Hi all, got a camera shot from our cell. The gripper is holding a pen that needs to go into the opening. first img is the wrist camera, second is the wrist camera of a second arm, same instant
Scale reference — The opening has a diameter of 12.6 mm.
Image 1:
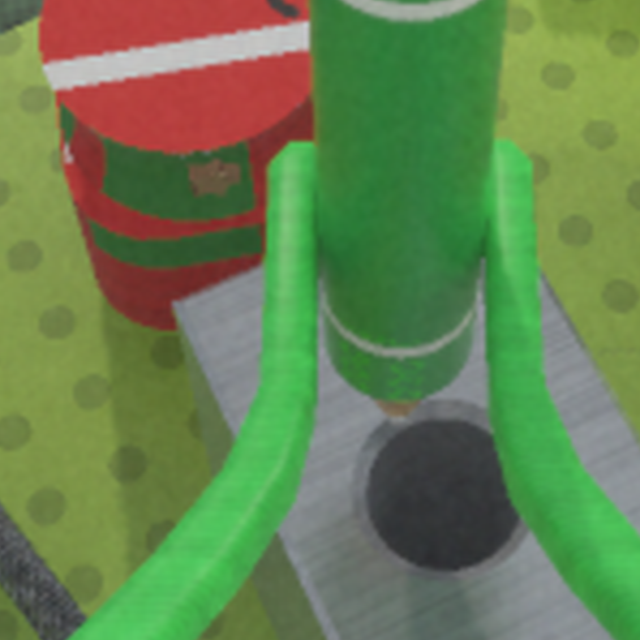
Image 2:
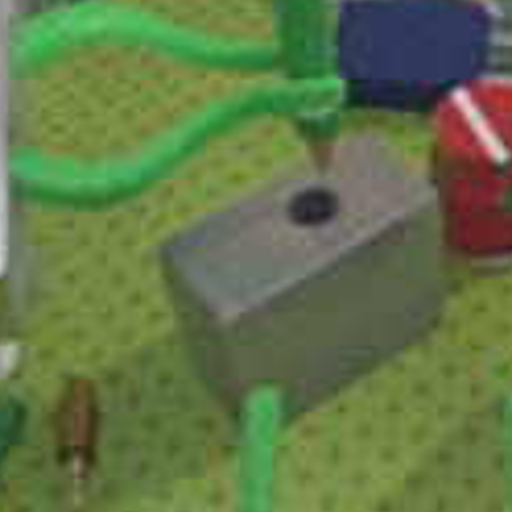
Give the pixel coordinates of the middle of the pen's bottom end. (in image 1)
(396, 417)
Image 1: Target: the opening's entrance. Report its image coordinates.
(444, 487)
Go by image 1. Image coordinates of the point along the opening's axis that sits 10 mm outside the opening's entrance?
(446, 438)
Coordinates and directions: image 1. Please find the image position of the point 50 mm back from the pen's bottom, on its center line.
(405, 90)
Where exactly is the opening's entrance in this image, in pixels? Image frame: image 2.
(311, 203)
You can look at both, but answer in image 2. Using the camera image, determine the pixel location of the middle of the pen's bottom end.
(326, 178)
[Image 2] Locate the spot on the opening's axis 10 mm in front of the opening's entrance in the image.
(306, 172)
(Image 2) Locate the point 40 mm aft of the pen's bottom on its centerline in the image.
(305, 41)
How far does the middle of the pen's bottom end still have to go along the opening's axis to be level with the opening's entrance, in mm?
4 mm
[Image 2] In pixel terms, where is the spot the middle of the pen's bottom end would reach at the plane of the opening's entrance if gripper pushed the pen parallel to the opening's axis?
(327, 188)
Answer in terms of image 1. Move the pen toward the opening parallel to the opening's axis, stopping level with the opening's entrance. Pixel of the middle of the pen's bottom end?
(396, 434)
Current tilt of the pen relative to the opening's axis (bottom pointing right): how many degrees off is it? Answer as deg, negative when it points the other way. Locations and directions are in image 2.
+0.8
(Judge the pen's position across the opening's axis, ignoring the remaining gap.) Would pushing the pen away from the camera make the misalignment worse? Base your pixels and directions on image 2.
Yes
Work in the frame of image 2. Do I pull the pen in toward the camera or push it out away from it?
Pull it in toward the camera, 4 mm.
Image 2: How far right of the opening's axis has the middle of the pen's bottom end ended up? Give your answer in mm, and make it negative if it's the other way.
+4
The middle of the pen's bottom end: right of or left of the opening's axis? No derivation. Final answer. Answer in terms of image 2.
Right
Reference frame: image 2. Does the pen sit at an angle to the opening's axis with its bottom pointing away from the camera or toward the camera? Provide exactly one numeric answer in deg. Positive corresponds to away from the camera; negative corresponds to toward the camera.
+1.2
